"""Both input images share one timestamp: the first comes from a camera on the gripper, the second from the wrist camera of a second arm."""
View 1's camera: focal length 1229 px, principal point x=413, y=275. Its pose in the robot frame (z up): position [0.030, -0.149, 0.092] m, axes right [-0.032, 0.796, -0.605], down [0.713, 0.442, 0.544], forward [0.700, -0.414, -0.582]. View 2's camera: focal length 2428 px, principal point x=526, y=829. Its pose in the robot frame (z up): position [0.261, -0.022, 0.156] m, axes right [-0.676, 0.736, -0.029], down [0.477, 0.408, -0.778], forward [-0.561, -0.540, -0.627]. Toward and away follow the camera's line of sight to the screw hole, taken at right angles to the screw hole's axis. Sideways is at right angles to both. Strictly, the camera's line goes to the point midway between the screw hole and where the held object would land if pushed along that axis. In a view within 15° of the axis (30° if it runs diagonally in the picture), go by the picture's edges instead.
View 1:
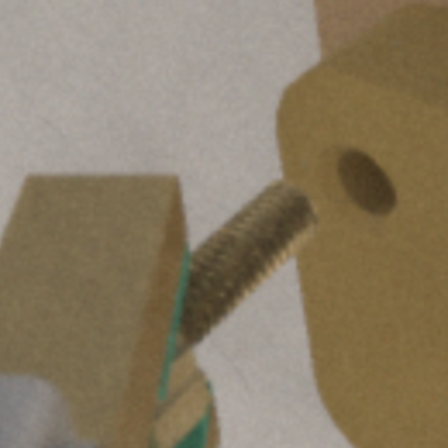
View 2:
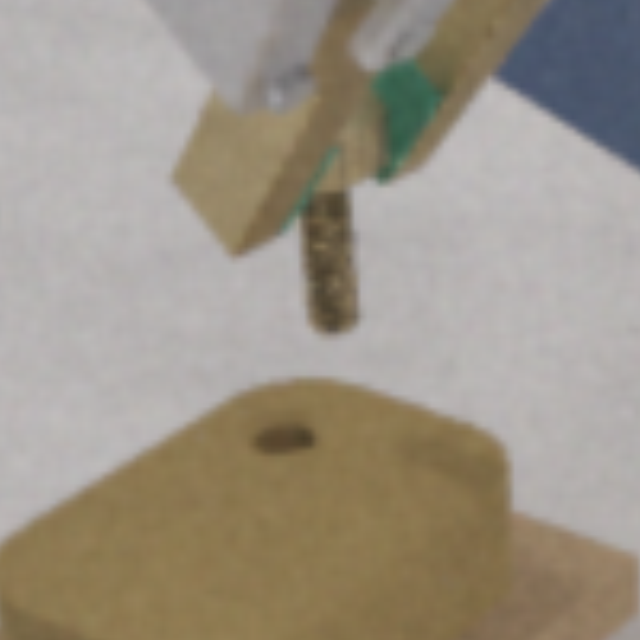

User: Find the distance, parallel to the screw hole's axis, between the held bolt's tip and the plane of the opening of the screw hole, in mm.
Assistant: 11.2 mm
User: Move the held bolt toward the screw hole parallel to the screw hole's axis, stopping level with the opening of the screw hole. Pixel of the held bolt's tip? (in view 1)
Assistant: x=377, y=143
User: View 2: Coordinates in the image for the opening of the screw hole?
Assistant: x=283, y=430
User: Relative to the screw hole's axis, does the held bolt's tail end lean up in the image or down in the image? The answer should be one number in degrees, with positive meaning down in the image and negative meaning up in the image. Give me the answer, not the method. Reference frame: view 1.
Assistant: 3.5
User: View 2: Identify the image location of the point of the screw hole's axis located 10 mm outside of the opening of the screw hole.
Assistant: x=274, y=349
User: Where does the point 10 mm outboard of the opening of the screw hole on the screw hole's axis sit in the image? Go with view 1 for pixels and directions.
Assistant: x=288, y=246
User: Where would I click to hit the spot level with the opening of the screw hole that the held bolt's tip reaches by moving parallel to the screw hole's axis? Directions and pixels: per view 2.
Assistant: x=342, y=413
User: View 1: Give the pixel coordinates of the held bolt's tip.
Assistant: x=295, y=206
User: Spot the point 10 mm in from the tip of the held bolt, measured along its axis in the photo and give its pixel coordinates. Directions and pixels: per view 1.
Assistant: x=218, y=276
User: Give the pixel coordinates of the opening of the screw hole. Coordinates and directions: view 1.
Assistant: x=357, y=190
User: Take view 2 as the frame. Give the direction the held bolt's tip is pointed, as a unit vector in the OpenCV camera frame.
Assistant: [0.03, 0.74, 0.67]
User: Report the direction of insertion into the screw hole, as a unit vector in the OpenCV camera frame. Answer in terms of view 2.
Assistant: [0.03, 0.78, 0.63]
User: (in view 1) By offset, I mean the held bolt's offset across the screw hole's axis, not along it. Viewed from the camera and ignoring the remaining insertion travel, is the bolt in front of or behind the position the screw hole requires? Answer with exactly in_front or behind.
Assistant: in_front
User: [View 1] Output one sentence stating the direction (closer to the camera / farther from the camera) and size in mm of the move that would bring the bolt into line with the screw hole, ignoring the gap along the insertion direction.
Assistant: Move it 6.9 mm farther from the camera.
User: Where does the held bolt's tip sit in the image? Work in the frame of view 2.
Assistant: x=334, y=322
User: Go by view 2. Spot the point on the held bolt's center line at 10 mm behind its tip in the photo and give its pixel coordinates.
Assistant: x=326, y=239
